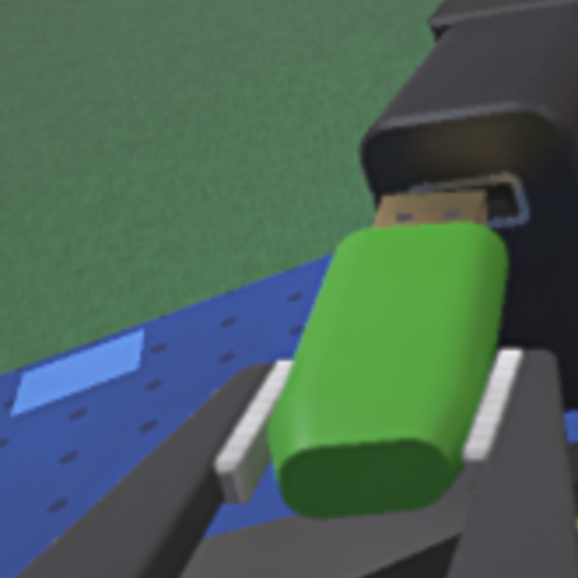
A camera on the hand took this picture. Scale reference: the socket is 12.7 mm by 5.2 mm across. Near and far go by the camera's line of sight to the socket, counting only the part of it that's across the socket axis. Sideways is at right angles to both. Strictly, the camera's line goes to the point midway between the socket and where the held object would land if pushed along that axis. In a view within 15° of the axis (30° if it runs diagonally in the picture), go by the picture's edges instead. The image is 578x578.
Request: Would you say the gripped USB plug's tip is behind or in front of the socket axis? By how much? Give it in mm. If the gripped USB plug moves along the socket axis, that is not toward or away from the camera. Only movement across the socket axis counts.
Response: 0.4 mm in front

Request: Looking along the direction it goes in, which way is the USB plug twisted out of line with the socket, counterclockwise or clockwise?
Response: It's twisted 12° clockwise out of line.

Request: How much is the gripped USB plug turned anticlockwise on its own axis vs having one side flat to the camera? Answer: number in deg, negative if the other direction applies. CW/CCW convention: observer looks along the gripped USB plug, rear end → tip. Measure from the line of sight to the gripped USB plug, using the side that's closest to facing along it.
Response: 17

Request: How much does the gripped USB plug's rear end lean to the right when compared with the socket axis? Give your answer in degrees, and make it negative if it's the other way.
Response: 9

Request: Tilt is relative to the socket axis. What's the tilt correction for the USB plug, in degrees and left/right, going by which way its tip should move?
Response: 9° right

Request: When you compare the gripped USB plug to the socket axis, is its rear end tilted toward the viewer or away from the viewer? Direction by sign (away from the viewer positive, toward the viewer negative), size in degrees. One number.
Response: -8

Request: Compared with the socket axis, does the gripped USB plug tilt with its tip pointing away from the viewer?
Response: yes

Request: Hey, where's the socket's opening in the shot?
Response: [468, 205]

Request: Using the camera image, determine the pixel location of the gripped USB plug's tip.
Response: [435, 208]

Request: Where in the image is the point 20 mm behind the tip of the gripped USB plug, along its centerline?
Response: [410, 304]

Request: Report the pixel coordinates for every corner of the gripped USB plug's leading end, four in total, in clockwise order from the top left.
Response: [383, 194], [485, 189], [487, 221], [386, 227]

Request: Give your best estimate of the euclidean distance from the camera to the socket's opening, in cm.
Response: 16.3 cm

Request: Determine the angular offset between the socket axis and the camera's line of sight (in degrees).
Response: 37

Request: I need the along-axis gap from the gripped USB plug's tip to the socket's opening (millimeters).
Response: 4.1

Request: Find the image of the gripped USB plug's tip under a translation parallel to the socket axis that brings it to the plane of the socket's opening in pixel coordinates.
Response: [446, 190]

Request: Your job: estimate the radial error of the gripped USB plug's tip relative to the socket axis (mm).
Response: 3.3
